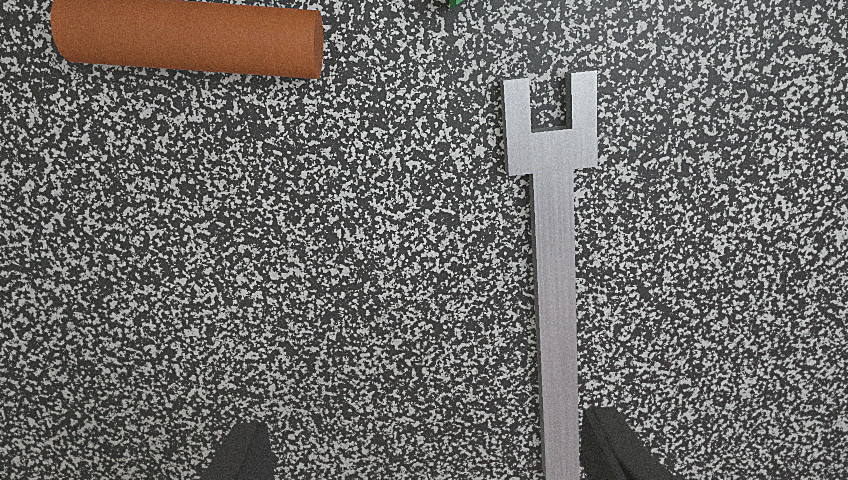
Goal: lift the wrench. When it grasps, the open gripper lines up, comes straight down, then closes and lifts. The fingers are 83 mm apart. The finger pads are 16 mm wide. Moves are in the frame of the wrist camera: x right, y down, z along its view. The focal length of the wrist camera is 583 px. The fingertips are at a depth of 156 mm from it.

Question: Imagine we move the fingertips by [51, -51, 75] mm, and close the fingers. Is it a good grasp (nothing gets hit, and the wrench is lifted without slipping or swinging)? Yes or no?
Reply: No

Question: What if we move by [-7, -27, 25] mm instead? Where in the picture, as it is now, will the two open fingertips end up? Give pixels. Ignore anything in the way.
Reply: [269, 332] and [536, 320]

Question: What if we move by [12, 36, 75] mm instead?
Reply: [352, 470] and [561, 461]

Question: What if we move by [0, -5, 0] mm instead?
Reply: [271, 428] and [580, 414]
